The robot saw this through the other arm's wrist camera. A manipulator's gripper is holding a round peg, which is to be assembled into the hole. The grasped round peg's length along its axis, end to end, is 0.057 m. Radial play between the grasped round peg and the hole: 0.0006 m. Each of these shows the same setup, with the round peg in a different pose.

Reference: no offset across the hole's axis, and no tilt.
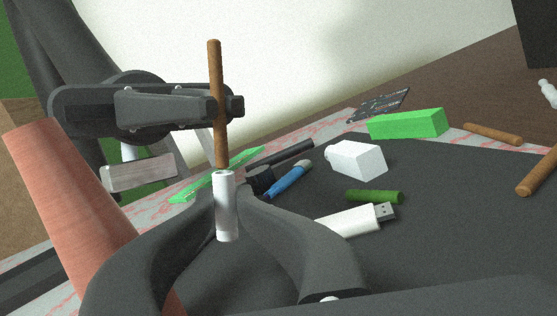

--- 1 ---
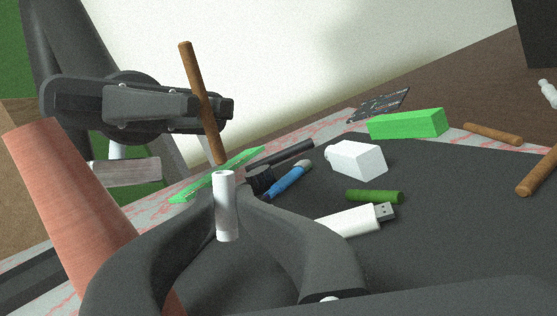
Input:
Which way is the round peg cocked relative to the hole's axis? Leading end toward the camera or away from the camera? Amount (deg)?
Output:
6° away

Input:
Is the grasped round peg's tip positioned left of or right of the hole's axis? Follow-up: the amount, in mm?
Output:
0.2 mm left
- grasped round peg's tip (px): (222, 163)
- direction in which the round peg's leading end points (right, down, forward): [0.25, 0.92, 0.29]
